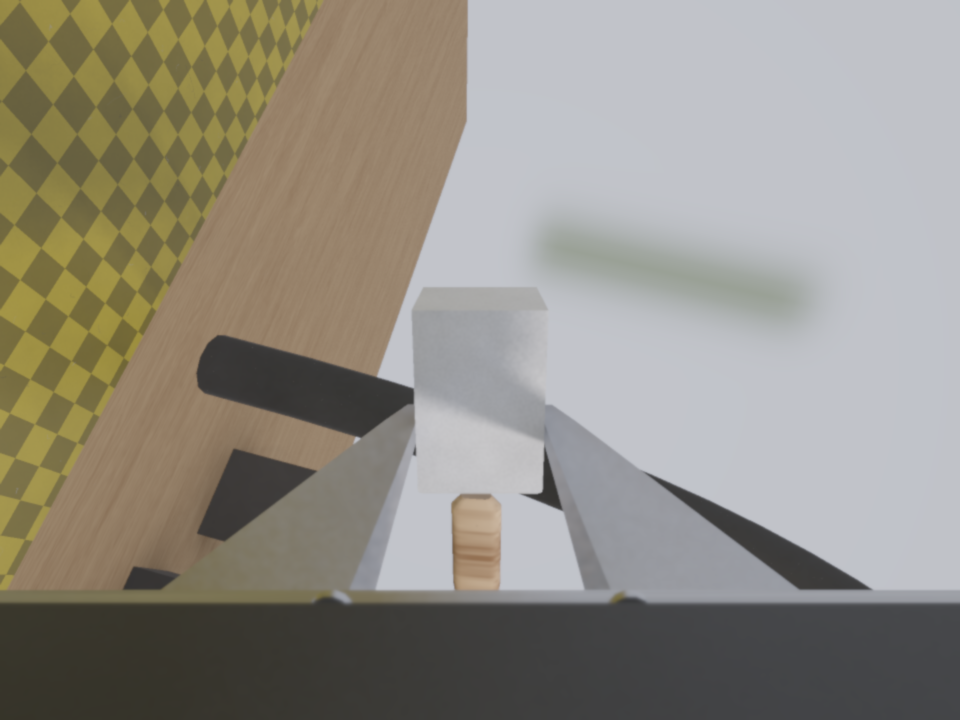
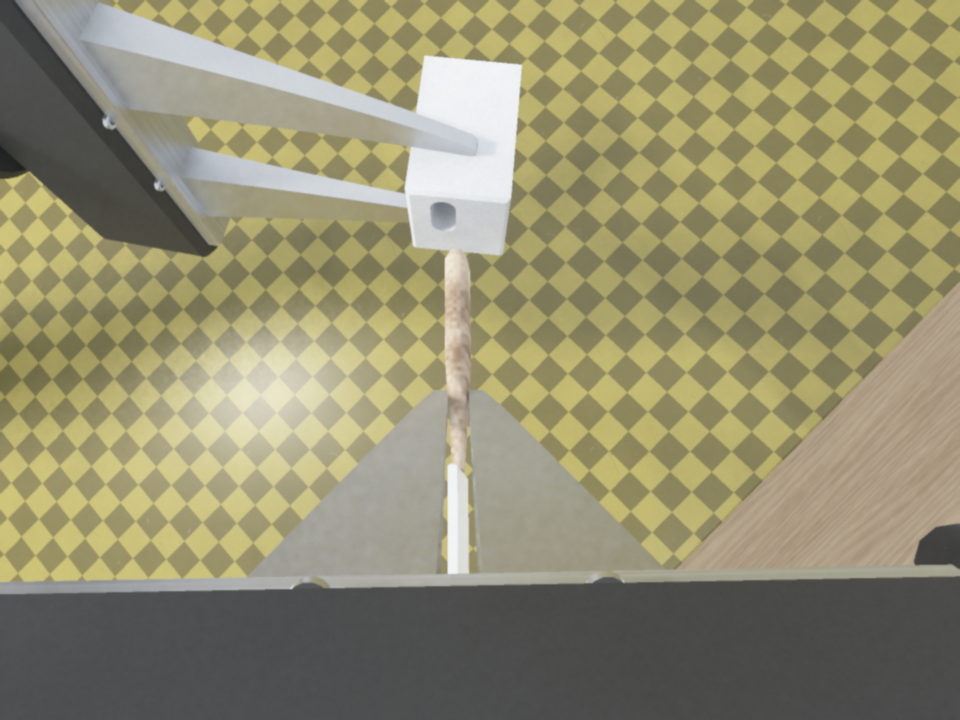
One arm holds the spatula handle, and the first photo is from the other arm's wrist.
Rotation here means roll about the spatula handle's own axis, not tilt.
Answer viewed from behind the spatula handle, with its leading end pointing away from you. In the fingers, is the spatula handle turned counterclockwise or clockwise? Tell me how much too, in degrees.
6.5° counterclockwise
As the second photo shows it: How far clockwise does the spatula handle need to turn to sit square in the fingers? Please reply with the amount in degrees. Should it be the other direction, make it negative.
6.5
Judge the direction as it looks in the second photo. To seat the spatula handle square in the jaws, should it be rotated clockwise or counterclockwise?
Clockwise
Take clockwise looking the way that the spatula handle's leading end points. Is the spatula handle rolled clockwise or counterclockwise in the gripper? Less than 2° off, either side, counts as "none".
Counterclockwise
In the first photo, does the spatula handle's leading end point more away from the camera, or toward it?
Toward
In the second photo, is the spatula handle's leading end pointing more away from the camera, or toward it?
Away
